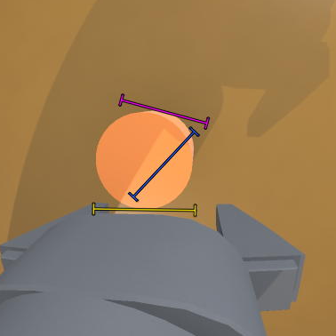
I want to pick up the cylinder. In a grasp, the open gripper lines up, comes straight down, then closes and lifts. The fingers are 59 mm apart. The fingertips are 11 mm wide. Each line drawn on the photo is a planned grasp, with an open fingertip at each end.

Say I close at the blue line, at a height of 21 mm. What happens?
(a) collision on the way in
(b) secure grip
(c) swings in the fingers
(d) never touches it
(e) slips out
b
